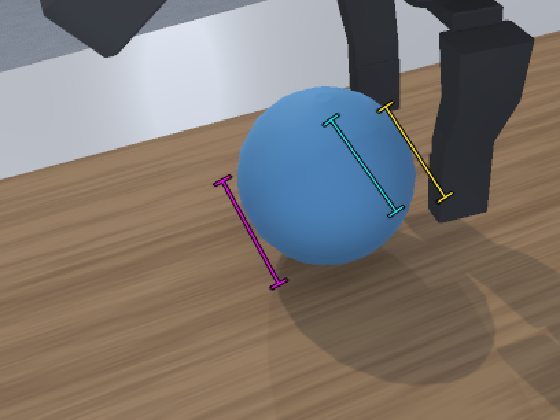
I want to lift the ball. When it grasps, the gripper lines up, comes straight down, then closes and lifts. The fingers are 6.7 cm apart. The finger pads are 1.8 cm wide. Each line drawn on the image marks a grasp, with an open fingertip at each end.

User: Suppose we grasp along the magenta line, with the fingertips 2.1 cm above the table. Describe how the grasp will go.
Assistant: It slips out as the fingers close.
